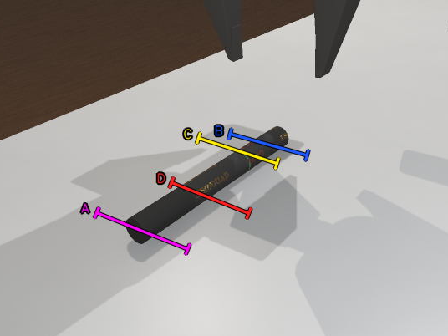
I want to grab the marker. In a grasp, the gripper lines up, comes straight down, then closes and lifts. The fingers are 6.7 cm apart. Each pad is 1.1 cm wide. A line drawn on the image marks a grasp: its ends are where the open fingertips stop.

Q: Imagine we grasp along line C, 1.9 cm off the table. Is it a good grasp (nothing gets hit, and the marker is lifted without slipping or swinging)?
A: No.
